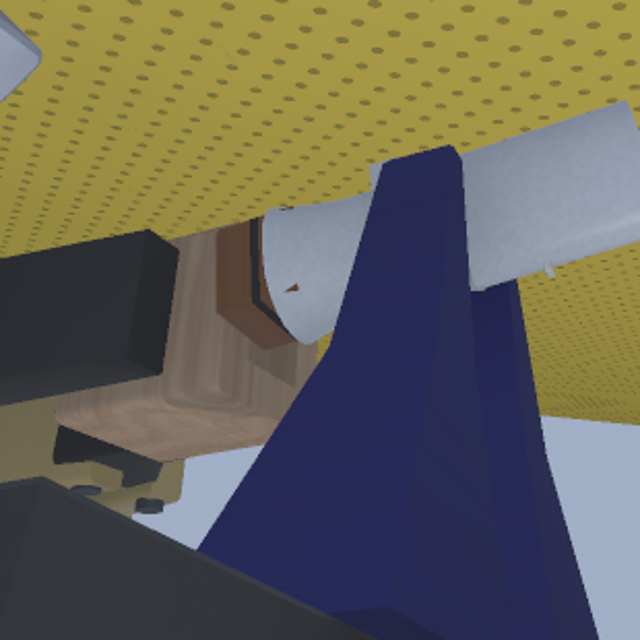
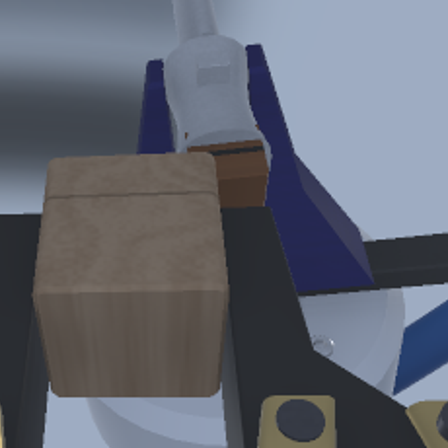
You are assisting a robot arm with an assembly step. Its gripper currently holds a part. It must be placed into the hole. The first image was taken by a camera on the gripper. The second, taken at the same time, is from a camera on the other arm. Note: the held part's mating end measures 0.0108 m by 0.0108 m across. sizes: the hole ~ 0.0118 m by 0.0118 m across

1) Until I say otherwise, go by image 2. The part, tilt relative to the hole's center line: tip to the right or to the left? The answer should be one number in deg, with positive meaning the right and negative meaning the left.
4
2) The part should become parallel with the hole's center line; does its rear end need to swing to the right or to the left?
Right
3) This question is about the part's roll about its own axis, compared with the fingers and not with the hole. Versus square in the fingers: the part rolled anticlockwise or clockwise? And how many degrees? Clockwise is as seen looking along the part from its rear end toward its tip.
Anticlockwise, 5 degrees
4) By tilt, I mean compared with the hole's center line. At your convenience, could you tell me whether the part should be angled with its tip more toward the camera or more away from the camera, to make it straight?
Toward
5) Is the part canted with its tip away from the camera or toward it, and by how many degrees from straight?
Tip away from the camera, 8°
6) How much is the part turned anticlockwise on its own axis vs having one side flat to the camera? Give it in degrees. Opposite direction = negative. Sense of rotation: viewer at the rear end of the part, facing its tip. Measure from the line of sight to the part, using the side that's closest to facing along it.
9
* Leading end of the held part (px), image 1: (238, 291)
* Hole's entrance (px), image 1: (275, 331)
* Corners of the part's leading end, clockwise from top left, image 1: (216, 234), (258, 273), (260, 348), (216, 312)
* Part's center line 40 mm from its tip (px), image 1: (567, 187)
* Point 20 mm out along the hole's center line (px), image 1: (415, 302)
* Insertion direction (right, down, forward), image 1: [-0.93, 0.23, 0.28]
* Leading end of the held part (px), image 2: (229, 202)
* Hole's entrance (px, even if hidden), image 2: (132, 216)
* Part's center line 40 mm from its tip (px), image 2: (196, 30)
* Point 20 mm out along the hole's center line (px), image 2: (132, 132)
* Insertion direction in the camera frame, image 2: [-0.06, 0.75, -0.66]
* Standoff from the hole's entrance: 4 mm
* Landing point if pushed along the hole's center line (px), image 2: (231, 219)
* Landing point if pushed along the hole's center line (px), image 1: (212, 297)
